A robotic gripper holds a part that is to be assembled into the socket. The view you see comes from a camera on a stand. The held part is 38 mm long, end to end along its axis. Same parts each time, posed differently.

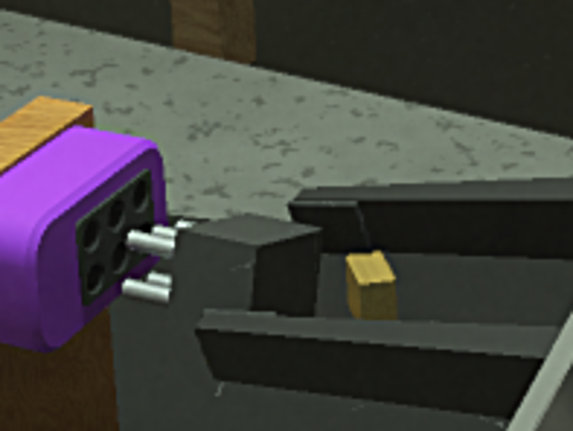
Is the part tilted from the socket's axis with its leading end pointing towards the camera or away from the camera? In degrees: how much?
0.0 degrees

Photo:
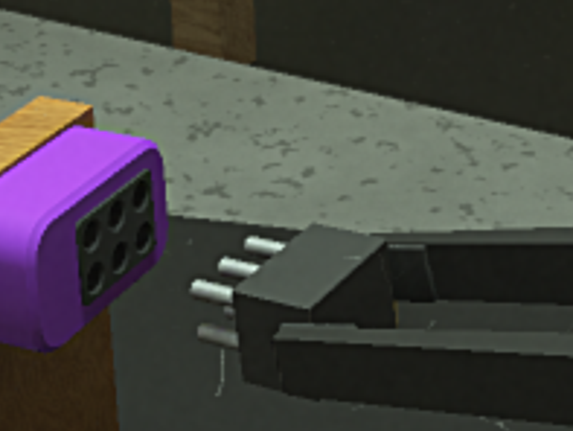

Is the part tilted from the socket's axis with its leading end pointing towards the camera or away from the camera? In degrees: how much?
away, 6.2 degrees

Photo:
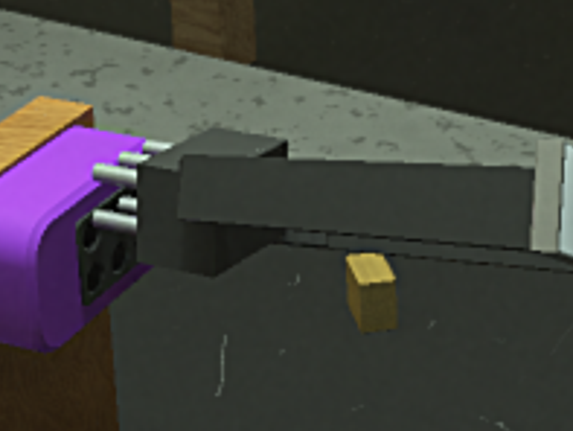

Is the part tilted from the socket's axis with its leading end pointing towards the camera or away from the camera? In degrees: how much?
away, 0.7 degrees

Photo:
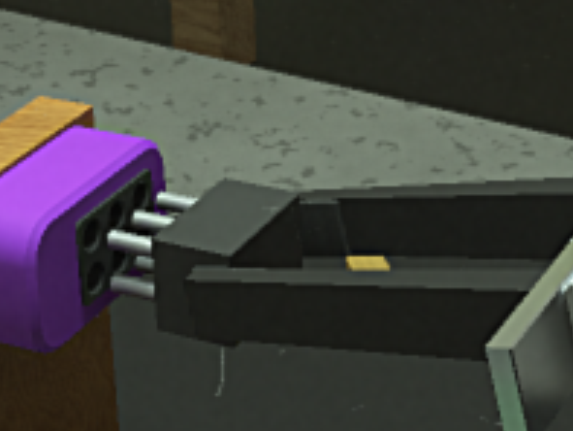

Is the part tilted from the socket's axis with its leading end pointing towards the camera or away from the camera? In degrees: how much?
0.0 degrees

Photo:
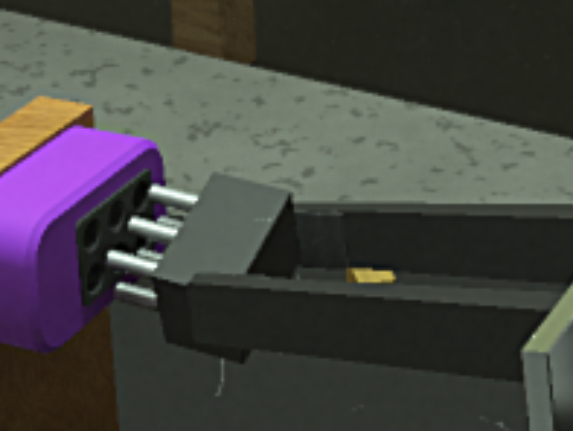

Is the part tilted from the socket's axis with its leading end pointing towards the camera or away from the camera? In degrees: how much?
towards, 5.1 degrees

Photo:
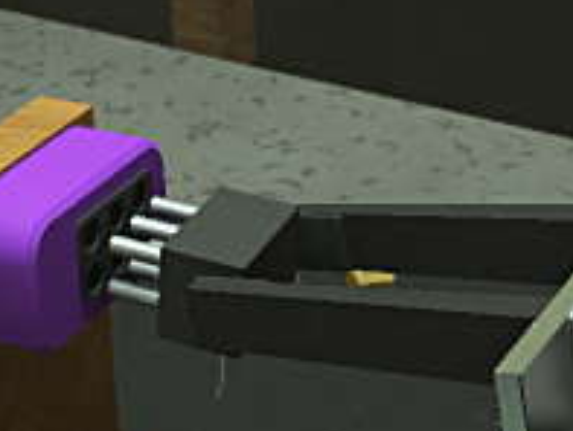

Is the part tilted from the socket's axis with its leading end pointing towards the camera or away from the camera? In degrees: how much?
towards, 7.9 degrees

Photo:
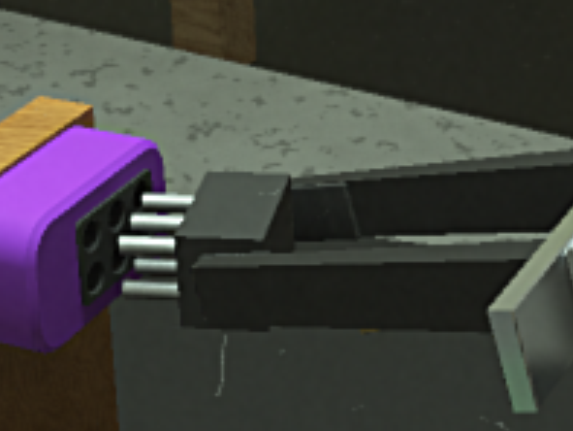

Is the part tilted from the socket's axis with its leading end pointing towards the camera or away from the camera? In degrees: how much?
towards, 14.1 degrees

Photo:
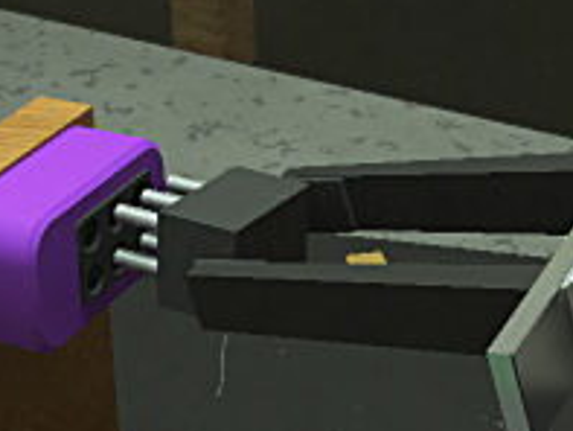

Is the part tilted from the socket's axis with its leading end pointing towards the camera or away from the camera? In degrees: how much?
away, 1.1 degrees
